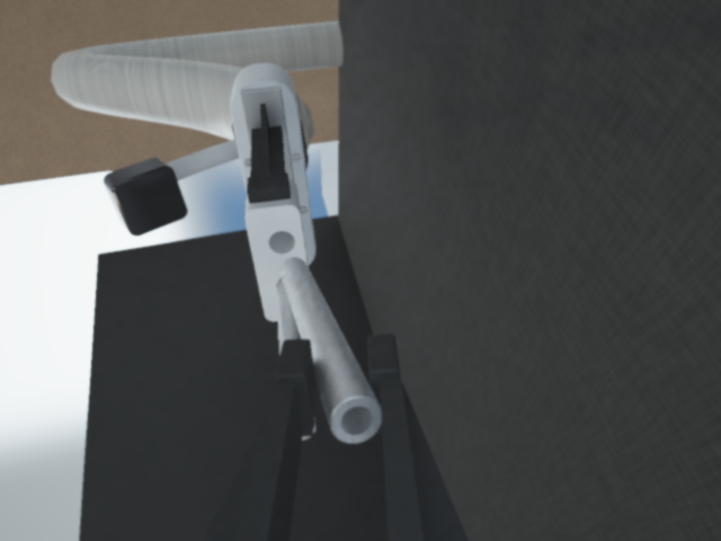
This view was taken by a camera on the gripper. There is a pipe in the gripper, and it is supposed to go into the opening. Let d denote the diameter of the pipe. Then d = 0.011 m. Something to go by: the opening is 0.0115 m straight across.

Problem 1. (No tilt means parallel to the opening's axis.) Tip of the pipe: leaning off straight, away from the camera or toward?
Away

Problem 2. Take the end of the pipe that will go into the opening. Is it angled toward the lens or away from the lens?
Away from the lens

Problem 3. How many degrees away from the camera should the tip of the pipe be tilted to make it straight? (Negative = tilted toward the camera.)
-16.1°

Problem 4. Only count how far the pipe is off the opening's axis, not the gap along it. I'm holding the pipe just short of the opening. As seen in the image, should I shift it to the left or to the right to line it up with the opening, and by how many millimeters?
To the left, 4 mm

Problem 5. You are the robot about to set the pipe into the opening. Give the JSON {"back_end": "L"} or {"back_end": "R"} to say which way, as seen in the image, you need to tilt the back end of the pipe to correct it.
{"back_end": "L"}

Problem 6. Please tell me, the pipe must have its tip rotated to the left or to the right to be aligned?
To the right.

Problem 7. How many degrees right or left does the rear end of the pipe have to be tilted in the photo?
5.0° left.
